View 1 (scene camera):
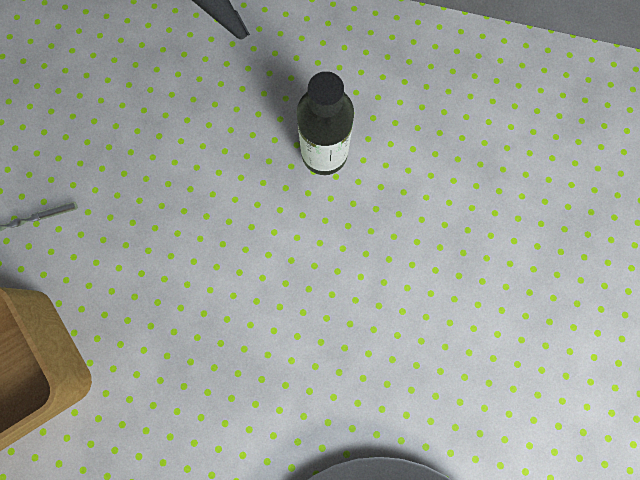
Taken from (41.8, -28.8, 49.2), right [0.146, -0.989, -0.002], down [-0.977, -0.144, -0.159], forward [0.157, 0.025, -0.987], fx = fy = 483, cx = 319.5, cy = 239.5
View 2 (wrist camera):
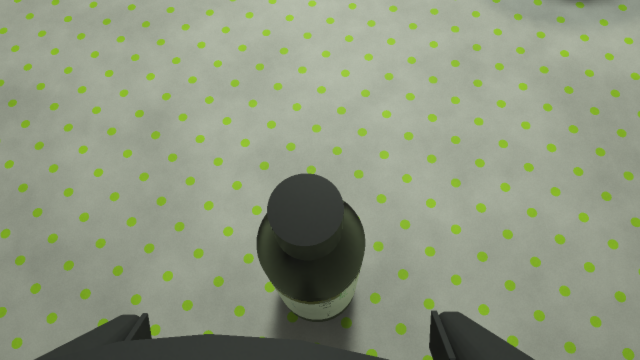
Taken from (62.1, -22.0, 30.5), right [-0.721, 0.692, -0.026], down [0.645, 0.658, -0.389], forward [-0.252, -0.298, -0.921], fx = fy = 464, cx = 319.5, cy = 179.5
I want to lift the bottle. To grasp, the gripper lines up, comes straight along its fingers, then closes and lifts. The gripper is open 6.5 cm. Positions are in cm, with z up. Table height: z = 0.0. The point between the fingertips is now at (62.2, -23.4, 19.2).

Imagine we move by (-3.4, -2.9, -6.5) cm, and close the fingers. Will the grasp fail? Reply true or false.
false
